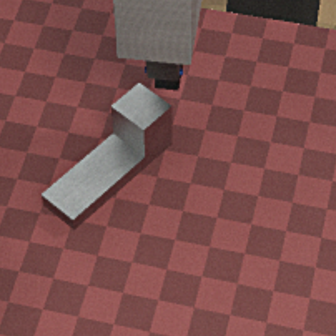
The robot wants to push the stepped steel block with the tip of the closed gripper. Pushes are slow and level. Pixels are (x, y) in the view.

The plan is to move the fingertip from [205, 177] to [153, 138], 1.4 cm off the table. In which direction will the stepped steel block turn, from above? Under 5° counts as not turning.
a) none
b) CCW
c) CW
b
